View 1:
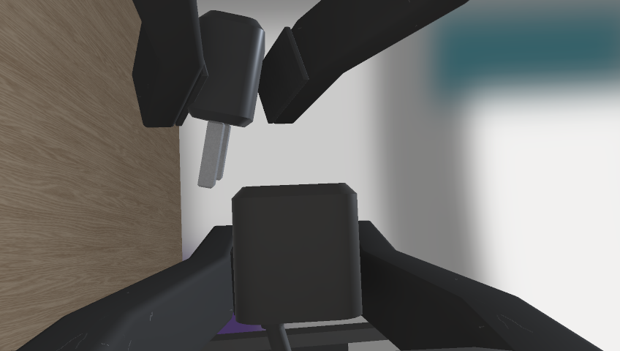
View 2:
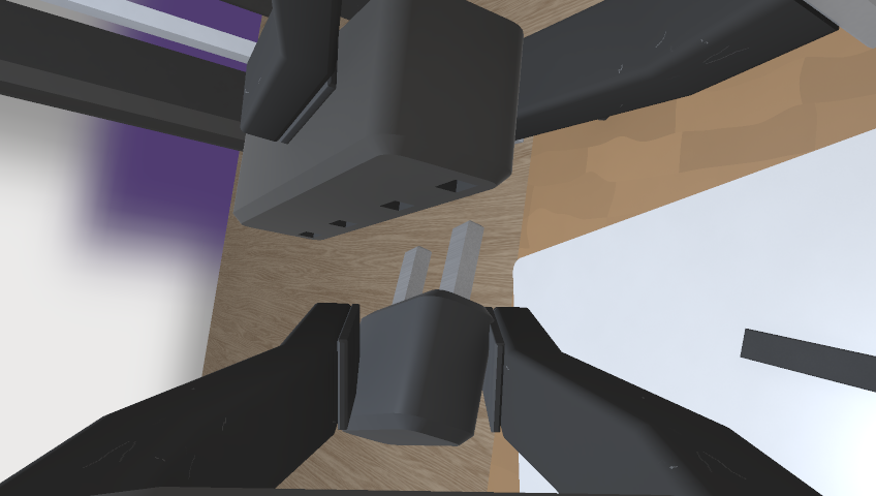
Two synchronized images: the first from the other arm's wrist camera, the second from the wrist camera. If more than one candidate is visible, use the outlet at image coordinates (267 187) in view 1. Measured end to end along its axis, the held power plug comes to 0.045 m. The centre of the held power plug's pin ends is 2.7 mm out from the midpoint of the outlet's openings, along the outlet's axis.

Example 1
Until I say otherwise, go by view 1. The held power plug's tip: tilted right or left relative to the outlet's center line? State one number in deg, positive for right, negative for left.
-11

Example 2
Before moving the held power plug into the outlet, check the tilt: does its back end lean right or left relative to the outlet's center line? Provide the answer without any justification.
right
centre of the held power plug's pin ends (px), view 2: (442, 239)
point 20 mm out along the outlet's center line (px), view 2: (412, 301)
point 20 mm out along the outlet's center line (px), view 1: (264, 108)
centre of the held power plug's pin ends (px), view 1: (211, 182)
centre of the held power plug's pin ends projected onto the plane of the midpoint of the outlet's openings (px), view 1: (211, 191)

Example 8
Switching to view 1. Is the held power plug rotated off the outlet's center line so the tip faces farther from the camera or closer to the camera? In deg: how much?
farther, 9°

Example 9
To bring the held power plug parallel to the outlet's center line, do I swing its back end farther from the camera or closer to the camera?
farther
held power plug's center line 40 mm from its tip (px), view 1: (233, 45)

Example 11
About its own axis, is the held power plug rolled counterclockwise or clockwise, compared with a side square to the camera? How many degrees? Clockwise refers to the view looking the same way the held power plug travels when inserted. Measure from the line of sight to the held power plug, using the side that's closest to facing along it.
clockwise, 5°
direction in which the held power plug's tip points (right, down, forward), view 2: [0.21, -0.90, 0.39]
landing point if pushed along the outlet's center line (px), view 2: (443, 227)
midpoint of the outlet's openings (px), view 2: (424, 196)
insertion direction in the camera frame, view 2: [0.10, -0.98, 0.18]
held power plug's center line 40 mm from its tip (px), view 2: (402, 414)

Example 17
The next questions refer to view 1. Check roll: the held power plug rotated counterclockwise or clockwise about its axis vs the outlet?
counterclockwise

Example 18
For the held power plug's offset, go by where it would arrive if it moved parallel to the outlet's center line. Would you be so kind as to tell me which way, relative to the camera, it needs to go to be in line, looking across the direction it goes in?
Toward the camera

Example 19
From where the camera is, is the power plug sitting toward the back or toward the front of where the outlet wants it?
back

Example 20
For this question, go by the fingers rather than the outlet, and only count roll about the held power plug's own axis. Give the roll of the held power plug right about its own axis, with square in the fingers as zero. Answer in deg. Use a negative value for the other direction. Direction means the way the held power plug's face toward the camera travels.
-30
